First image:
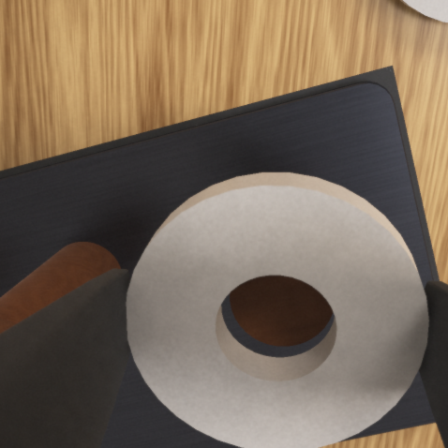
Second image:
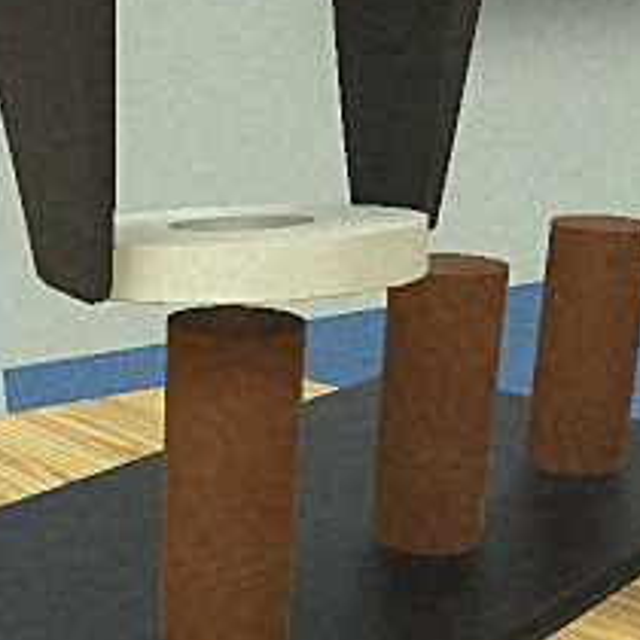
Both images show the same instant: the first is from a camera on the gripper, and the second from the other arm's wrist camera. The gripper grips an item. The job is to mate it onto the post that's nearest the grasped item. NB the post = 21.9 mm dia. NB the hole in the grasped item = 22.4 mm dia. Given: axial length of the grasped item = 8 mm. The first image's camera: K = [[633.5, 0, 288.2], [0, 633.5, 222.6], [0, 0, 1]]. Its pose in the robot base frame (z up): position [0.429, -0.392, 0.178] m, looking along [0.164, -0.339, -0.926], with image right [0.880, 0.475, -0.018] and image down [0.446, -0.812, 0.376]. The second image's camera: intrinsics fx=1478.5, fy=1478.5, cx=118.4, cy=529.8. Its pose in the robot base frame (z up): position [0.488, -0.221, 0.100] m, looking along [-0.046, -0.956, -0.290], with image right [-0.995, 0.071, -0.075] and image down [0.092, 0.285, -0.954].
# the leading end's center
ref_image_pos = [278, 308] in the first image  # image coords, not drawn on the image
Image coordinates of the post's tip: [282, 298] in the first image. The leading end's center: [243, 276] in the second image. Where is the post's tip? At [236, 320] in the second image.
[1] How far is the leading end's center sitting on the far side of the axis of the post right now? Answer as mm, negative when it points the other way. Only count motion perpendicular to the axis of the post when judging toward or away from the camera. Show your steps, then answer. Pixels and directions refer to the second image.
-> The second image: leading end at [243, 276], post at [236, 320]
The first image: leading end at [278, 308], post at [282, 298]
Let g be the gap along the axis, d the offset away from the second image's camera, and s the offset to the right in the second image
s ≈ 0.8 mm
In the second image it looks 6.8 mm out along the axis: 0.97 g + 0.23 d = 6.8
In the first image it looks 2.1 mm out along the axis: 0.39 g + 0.8 d - 0.45 s = 2.1
Solving: g = 7.1 mm, d = -0.4 mm
=> -0.4
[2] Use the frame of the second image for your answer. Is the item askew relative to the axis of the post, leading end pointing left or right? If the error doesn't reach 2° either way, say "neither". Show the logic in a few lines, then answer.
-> Leading end at [243, 276]
10 mm back along its center line: [241, 210]
If it were straight, that would be at [245, 210]
The difference has a component of 4.3 px left
At about 6.6 px/mm, that's 4.3 / 6.6 = 0.7 mm
Its back end leans asin(0.7 / 10) = 4° that way, so its leading end points right
=> Right
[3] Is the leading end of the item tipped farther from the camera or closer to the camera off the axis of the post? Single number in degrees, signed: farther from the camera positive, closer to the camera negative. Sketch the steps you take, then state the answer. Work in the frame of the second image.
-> If it were straight, the item would be seen about 79° from end-on
It's seen about 82° from end-on
Its back end leans 82 - 79 = 3° farther from the camera, so its leading end points closer to the camera
=> -3
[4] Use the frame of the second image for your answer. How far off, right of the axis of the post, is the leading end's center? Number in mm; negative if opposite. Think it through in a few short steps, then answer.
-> Leading end at [243, 276], post at [236, 320]
Gap along the axis ≈ 7.1 mm
Pushed straight on, it lands at [241, 321]
Its miss has a component of 5.1 px right
Scale that way ≈ 6.42 px/mm
Offset = 5.1 / 6.42 = 0.8 mm
=> +0.8
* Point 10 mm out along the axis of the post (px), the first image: [279, 318]
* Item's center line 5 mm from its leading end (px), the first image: [276, 321]
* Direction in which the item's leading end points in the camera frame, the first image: [0.04, -0.36, 0.93]
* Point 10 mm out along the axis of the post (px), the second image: [238, 256]
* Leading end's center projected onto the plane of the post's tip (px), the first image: [280, 294]
